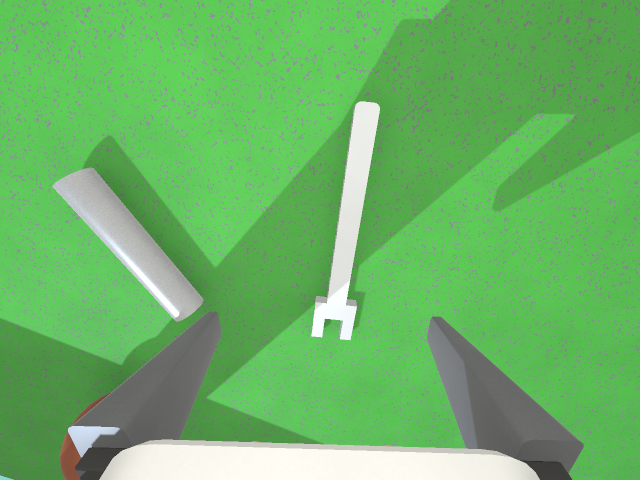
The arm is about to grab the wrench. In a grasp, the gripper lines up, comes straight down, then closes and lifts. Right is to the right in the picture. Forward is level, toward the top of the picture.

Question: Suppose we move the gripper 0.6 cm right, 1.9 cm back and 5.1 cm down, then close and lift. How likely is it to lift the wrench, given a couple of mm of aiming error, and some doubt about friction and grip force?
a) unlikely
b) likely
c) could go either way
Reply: c

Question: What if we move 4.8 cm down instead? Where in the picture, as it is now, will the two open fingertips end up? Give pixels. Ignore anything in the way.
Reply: (244, 276) and (405, 279)

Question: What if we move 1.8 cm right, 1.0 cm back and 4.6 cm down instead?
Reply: (270, 290) and (430, 294)

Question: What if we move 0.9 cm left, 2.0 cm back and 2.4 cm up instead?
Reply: (189, 389) and (420, 395)

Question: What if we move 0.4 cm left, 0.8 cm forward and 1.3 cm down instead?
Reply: (218, 295) and (415, 299)

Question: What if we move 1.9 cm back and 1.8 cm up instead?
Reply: (212, 376) and (434, 382)

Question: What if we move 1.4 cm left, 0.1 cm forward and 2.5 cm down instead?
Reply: (210, 294) and (391, 298)

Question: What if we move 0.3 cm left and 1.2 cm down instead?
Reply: (221, 309) and (415, 313)

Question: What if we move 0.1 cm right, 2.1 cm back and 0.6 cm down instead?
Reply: (230, 346) and (422, 351)
